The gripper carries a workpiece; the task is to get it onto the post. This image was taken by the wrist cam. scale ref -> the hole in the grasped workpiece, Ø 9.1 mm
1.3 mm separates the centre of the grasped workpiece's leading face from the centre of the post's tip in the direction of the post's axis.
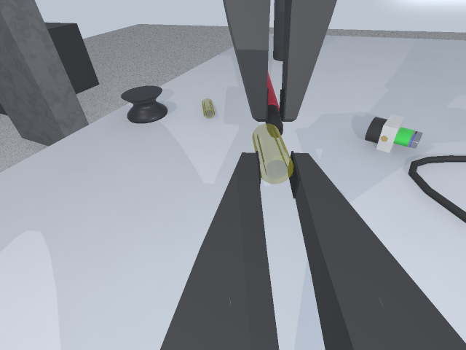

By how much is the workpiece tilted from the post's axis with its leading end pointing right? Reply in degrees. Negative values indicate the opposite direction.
-3
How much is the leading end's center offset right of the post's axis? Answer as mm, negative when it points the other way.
-5
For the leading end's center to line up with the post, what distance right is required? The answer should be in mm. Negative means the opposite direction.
5
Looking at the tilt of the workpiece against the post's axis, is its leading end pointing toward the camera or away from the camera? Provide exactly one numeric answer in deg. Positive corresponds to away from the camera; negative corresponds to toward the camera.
9
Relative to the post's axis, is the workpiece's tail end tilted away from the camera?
no
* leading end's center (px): (265, 136)
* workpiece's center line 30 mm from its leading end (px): (275, 166)
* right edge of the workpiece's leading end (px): (279, 132)
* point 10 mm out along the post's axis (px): (279, 144)
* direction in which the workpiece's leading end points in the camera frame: [-0.04, -0.53, 0.84]
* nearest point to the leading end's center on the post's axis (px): (276, 133)
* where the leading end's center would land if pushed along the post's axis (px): (265, 134)
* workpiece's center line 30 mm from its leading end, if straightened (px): (274, 176)
